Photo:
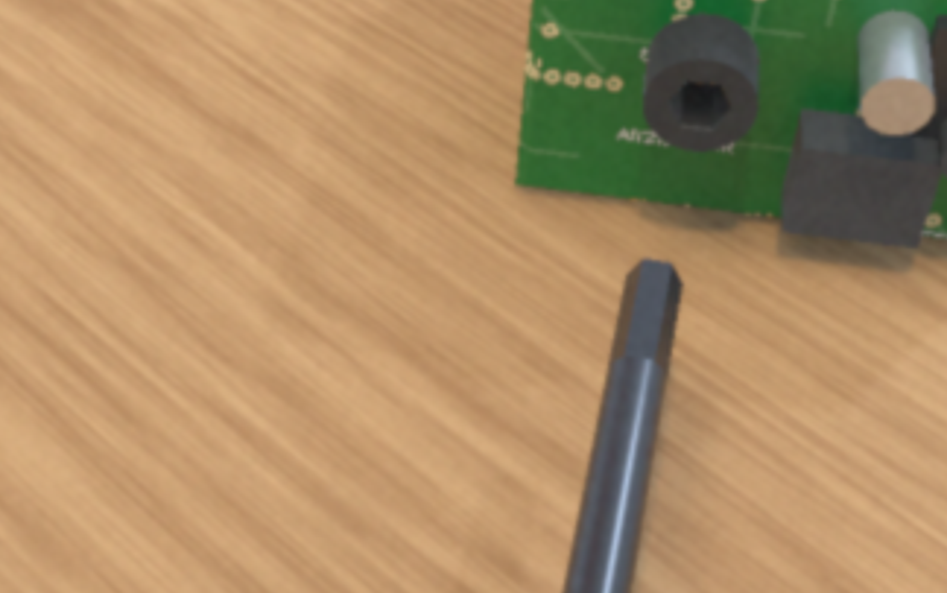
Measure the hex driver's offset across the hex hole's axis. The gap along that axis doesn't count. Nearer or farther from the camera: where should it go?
nearer

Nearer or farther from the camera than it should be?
farther

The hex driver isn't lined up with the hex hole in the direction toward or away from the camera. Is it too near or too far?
Too far

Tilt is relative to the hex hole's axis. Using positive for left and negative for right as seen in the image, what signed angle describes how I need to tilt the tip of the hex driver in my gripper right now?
4°

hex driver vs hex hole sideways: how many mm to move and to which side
2.3 mm, right
